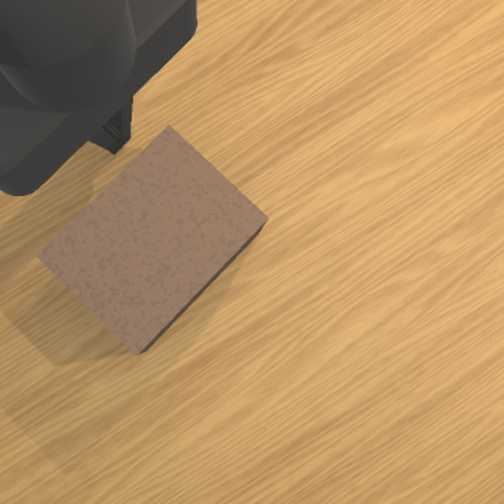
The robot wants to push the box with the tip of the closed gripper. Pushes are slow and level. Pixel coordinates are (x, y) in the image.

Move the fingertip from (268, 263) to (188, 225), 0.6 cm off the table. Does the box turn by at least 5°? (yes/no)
yes
